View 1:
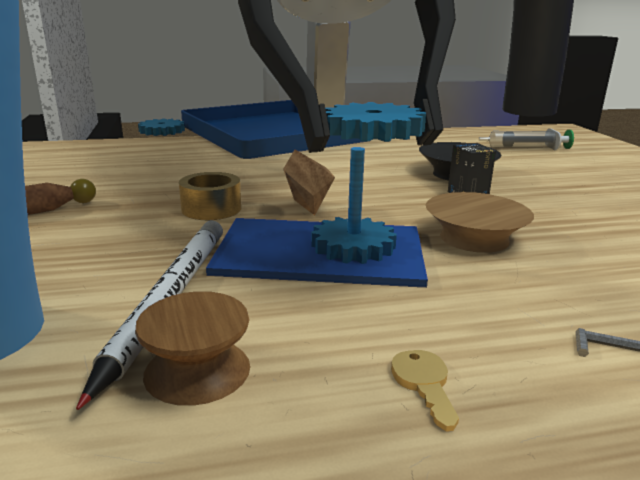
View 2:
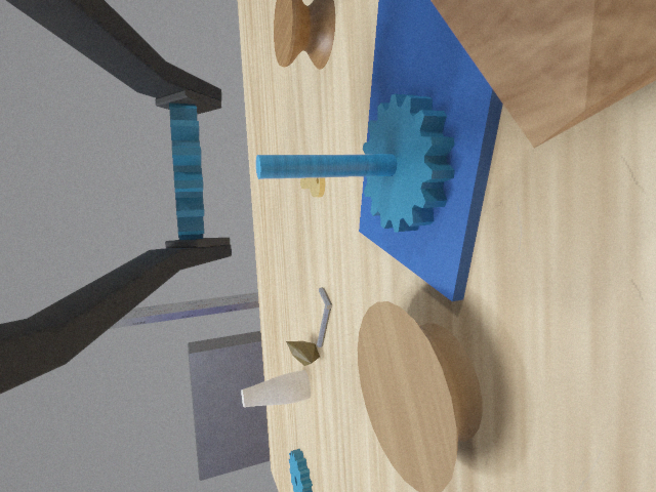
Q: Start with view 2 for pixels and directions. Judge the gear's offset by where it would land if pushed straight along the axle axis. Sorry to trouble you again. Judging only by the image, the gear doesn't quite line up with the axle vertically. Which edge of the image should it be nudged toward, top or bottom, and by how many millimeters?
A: Top, 1.7 mm
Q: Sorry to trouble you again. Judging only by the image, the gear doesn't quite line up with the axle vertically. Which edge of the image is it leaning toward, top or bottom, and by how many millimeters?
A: Bottom, 1.7 mm
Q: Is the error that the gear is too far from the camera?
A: Yes
